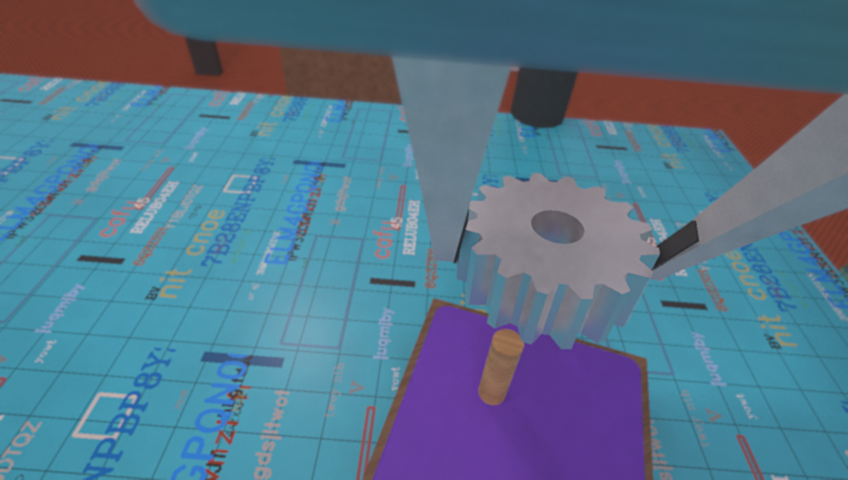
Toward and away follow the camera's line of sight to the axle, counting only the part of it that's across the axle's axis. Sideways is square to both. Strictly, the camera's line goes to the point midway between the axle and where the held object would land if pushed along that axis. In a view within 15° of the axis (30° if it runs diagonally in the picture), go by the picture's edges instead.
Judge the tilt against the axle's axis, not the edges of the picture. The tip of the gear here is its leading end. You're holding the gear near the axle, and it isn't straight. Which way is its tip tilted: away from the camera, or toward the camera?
toward

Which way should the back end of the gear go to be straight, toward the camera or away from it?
Toward the camera, by 2°.

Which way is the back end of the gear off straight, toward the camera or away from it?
Away from the camera, by 2°.

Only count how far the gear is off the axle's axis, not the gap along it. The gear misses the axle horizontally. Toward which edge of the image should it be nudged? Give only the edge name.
left

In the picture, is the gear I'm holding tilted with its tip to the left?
No
